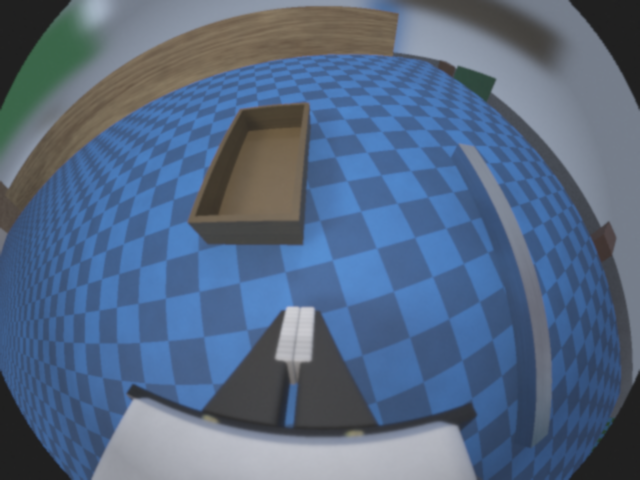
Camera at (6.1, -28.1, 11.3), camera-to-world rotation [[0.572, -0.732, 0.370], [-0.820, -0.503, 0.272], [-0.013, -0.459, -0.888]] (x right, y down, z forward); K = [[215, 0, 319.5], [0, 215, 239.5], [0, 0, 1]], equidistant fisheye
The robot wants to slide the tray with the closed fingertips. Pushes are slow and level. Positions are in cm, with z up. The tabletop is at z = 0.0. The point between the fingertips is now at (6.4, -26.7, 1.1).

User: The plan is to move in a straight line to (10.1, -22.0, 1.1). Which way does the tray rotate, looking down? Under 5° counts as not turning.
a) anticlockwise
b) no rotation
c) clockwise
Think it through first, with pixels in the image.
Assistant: The push goes from (301, 320) to (275, 216).
In the image, it goes mostly up.
The center of mass is at (263, 163).
The push's line passes through the center of mass.
Pushing up, through the center of mass, slides it with almost no turn.
Answer: b
